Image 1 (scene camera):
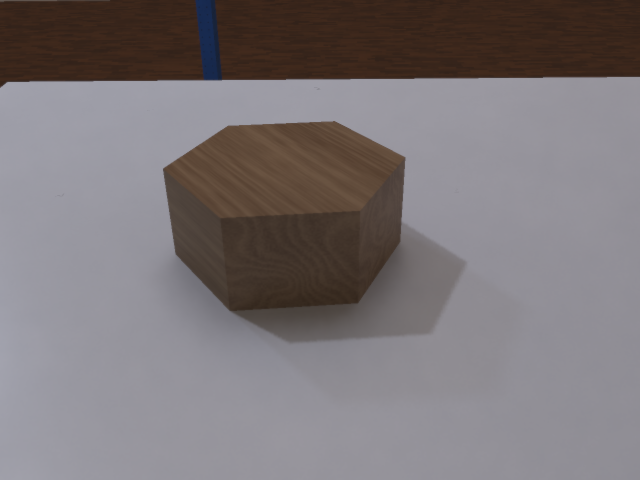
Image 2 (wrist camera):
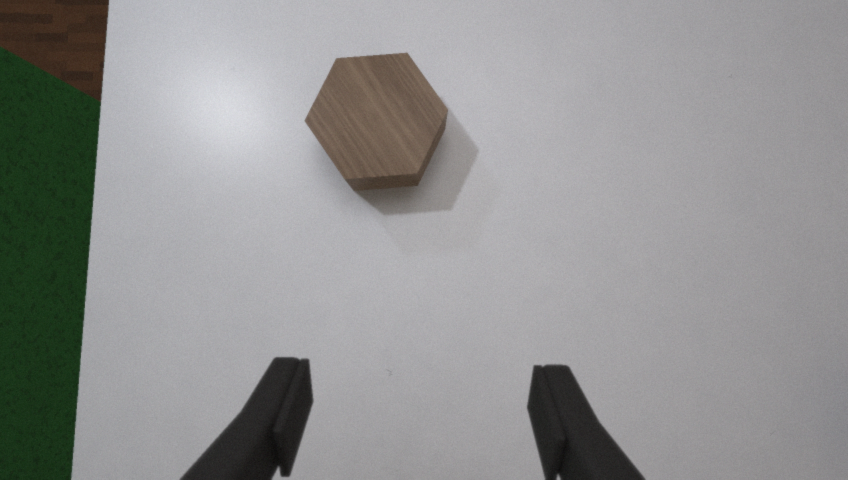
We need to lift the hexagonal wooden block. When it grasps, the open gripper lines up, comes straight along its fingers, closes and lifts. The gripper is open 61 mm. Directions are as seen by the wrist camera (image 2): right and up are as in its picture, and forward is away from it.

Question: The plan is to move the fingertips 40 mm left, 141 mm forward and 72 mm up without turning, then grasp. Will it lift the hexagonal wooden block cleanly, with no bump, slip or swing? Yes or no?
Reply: No
